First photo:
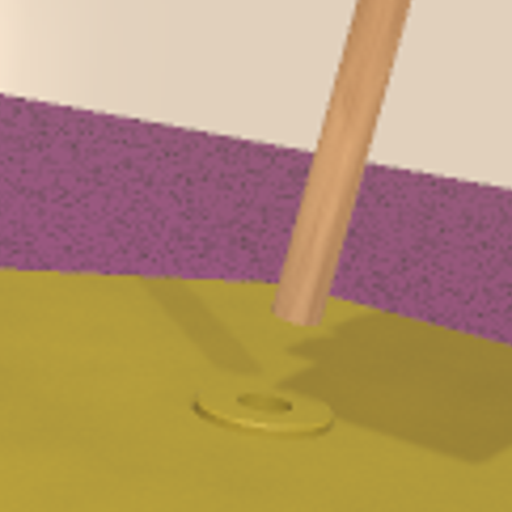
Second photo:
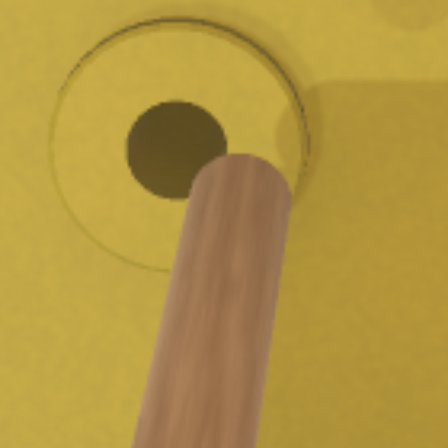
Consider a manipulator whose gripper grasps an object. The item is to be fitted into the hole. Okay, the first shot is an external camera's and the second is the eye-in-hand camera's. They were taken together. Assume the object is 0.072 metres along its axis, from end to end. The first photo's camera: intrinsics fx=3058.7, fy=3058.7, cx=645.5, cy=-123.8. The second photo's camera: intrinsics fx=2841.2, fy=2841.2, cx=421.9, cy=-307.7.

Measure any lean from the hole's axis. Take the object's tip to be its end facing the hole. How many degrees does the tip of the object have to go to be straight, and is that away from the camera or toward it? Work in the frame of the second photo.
6°, away from the camera

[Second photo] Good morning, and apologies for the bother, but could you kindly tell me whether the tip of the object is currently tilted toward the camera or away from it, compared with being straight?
Toward
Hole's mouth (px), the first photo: (265, 403)
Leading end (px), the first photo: (296, 315)
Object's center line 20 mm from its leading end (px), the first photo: (340, 158)
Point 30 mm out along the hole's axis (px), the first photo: (306, 156)
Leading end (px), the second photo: (240, 200)
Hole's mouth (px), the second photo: (176, 150)
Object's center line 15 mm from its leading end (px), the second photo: (219, 314)
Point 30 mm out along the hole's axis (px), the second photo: (125, 316)
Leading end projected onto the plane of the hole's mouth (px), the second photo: (251, 152)
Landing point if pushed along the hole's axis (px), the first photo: (282, 394)

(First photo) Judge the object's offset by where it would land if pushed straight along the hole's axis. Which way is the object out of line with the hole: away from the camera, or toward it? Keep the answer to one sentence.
It is out of line away from the camera.

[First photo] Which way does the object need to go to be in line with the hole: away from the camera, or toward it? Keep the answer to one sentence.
It needs to go toward the camera.

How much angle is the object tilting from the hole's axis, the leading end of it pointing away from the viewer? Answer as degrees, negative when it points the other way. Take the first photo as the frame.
3

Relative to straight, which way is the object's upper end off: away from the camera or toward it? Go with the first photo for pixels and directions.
Its upper end is off toward the camera.
